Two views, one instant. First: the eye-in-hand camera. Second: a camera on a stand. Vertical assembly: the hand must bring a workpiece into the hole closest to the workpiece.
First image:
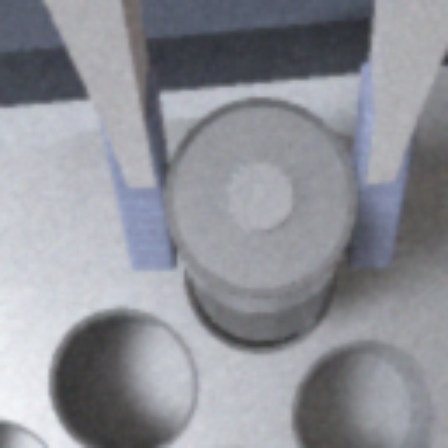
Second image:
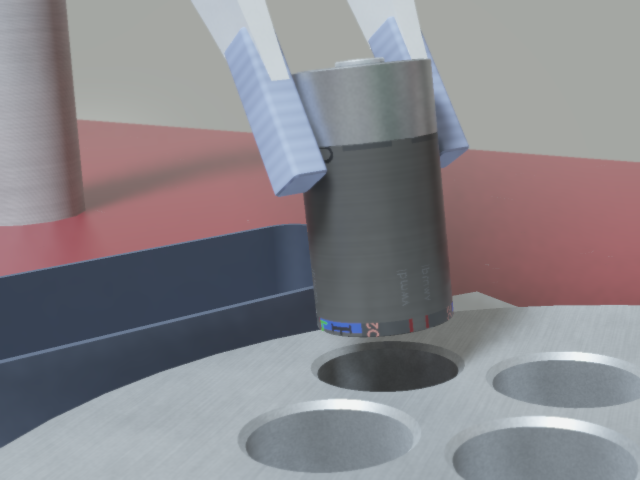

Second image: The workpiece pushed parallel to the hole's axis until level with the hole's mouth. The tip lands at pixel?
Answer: x=387, y=364
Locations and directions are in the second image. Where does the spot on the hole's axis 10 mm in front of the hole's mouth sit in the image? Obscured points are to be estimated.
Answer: x=385, y=325
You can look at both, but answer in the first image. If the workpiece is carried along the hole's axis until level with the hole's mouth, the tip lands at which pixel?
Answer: x=261, y=274
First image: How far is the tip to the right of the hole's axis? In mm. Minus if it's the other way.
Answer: 0.1
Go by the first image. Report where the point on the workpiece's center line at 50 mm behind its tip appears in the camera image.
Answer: x=261, y=214
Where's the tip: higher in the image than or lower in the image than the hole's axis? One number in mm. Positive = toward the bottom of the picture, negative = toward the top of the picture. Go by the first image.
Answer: -0.2
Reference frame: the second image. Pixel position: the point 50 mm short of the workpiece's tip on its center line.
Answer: x=364, y=112
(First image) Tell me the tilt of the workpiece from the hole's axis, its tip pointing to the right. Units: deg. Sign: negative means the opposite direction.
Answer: 1
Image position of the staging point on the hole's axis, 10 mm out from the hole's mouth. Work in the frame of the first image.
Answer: x=261, y=270
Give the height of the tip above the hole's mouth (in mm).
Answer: 11.3 mm
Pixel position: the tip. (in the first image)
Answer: x=262, y=269
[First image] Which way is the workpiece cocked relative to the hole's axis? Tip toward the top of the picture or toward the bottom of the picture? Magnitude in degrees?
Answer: down, 4°
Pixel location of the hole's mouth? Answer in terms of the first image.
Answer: x=260, y=275
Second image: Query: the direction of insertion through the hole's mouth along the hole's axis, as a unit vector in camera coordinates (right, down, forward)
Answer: [0.05, 0.98, 0.21]
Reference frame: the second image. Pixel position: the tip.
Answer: x=385, y=319
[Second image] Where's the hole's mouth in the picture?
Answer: x=387, y=364
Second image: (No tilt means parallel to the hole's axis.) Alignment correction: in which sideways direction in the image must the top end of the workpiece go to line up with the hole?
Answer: Right
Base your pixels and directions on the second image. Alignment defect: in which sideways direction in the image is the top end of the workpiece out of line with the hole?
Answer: Left
